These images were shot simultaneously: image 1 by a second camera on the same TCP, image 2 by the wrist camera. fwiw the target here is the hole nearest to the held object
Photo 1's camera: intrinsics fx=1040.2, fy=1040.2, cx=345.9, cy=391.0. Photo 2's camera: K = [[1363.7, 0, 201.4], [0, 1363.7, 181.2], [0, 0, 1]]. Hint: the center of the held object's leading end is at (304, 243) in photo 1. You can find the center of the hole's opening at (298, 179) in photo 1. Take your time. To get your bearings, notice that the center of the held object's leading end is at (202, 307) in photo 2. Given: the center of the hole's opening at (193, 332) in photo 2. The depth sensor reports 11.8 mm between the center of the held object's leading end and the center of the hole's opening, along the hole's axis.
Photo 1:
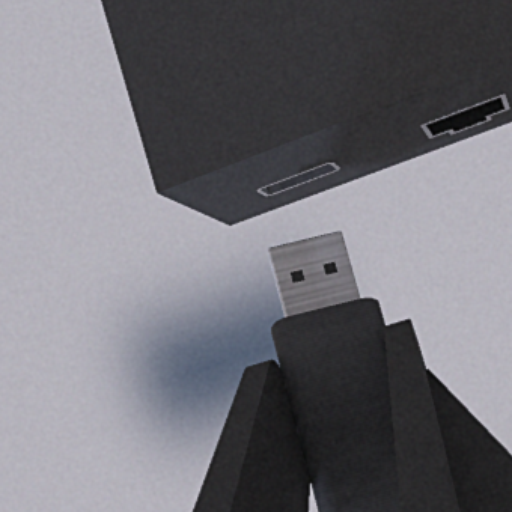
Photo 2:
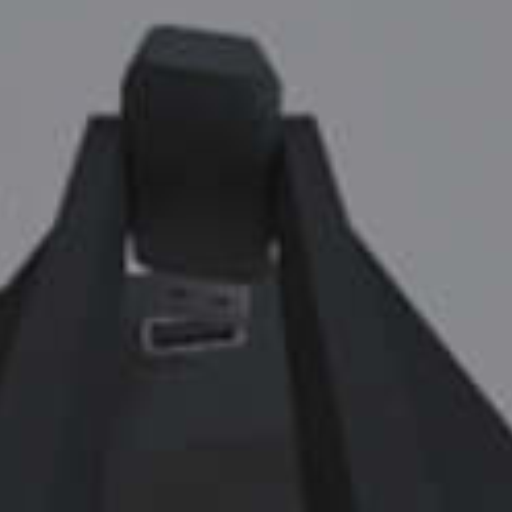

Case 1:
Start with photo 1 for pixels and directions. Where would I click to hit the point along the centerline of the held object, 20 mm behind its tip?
(337, 362)
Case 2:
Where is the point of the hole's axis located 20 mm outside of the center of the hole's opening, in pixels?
(333, 294)
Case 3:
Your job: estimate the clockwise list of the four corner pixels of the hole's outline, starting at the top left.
(259, 189), (329, 163), (337, 169), (268, 194)
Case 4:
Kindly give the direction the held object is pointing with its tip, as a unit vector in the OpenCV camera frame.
[-0.26, -0.95, 0.19]
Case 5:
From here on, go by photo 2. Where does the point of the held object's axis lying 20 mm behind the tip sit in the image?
(202, 215)
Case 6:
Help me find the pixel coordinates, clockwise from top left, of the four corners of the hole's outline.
(147, 323), (234, 314), (239, 340), (151, 350)
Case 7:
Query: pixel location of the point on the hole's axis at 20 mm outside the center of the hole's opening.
(190, 234)
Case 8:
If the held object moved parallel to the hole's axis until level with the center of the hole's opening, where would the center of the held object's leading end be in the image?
(203, 363)
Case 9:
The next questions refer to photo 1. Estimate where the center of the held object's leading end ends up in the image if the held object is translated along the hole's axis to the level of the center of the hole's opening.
(283, 173)
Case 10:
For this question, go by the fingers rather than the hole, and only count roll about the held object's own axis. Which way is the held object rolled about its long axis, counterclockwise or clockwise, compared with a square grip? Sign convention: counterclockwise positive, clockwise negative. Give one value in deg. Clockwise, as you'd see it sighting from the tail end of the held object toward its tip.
-12
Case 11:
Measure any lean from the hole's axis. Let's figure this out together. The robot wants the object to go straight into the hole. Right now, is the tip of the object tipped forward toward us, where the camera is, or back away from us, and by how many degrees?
Back away from us, 7 degrees.
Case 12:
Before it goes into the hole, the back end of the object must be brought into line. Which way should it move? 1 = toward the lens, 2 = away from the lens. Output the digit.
2
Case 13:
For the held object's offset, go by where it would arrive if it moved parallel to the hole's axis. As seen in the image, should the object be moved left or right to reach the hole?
Right
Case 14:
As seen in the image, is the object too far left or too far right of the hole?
Too far left
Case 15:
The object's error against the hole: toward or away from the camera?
Toward
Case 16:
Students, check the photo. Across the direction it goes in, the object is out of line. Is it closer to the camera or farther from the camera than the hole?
Closer
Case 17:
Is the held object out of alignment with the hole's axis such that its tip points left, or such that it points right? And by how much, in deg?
Right, 1°
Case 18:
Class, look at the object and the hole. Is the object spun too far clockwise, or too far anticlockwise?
clockwise
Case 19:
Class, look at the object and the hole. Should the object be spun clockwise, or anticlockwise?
anticlockwise
